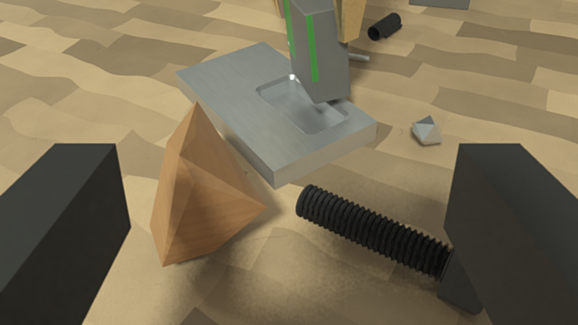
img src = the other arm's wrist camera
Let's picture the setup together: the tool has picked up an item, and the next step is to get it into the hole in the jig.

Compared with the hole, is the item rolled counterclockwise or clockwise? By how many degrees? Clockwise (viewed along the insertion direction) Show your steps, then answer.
Across its leading end, its midline runs from [303, 86] to [335, 78]
Matched to the hole, that would run from [306, 88] to [332, 76]
So it's rolled about 19° clockwise
=> 19 degrees clockwise
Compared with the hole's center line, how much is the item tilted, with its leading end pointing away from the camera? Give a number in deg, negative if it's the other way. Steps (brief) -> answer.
Leading end at [319, 82]
30 mm back along its center line: [314, 32]
If it were straight, that would be at [320, 34]
The difference has a component of 2.3 px farther from the camera
At about 0.86 px/mm, that's 2.3 / 0.86 = 2.7 mm
Its back end leans asin(2.7 / 30) = 5° that way, so its leading end points closer to the camera
=> -5
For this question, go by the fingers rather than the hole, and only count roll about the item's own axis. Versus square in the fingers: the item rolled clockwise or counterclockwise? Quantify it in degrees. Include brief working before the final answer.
Across its leading end, its midline runs from [303, 86] to [335, 78]
Square in the fingers, that would run from [306, 88] to [332, 76]
So it's rolled about 19° clockwise
=> 19 degrees clockwise
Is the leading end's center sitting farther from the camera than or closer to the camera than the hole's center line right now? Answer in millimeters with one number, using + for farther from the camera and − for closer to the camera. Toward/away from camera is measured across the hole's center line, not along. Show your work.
Leading end at [319, 82], hole at [300, 102]
Gap along the axis ≈ 4.6 mm
Pushed straight in, it lands at [319, 89]
Its miss has a component of 12.6 px farther from the camera
Scale that way ≈ 0.98 px/mm
Offset = 12.6 / 0.98 = 12.9 mm
=> +12.9
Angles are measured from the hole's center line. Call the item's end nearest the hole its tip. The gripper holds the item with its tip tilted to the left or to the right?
The tip is tilted to the right.
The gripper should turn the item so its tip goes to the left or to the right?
So the tip goes to the left.
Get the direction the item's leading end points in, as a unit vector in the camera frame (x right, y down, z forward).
[0.13, 0.80, 0.59]
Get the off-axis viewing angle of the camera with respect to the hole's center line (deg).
55
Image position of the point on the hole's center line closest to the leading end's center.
[300, 95]
